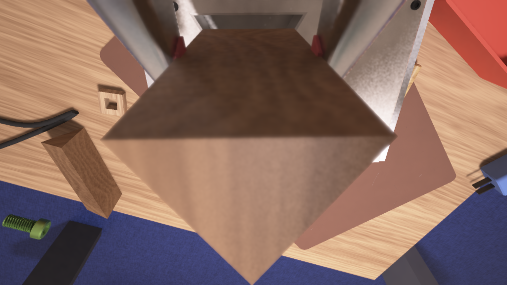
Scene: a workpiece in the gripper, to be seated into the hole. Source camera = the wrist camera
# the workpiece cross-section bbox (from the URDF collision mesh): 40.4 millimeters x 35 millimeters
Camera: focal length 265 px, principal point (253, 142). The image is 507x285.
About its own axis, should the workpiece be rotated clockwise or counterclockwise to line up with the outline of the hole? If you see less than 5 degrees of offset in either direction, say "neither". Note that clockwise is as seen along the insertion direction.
neither
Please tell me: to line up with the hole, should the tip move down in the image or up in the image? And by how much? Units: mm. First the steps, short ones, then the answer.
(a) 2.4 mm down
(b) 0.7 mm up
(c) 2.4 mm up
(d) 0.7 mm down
Tip at (248, 55), hole at (248, 48)
Gap along the axis ≈ 4.6 mm
Pushed straight in, it lands at (248, 53)
Its miss has a component of 5.2 px down in the image
Scale that way ≈ 2.17 px/mm
Offset = 5.2 / 2.17 = 2.4 mm
Final answer: c
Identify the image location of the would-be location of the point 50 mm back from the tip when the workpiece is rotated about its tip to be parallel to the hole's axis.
(249, 95)
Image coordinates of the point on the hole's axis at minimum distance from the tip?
(248, 50)
